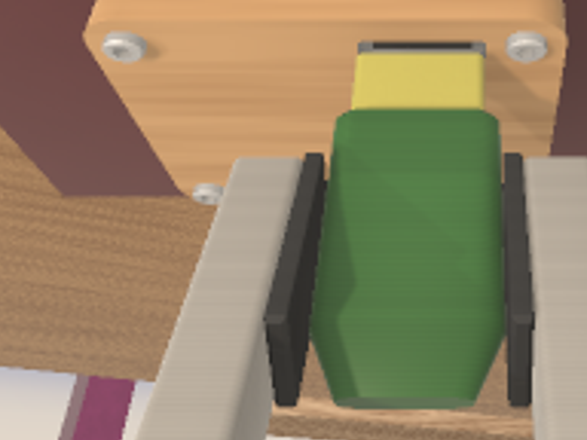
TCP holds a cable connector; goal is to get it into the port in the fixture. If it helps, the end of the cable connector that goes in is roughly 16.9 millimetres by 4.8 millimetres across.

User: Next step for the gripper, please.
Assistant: It's lined up and straight, so slide it straight in.

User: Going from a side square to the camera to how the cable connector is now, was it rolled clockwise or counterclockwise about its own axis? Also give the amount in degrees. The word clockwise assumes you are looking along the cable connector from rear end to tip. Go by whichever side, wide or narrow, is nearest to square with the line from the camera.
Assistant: counterclockwise, 4 deg

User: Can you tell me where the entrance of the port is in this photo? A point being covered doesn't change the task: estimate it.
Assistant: [422, 51]

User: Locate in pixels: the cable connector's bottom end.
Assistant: [420, 61]

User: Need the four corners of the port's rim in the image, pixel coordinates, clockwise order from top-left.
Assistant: [355, 40], [486, 40], [486, 61], [359, 61]

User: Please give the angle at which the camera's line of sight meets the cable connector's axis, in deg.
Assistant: 61 deg

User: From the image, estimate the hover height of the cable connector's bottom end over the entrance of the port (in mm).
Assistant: 1.5 mm

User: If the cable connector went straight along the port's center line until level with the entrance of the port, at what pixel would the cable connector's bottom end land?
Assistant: [421, 51]
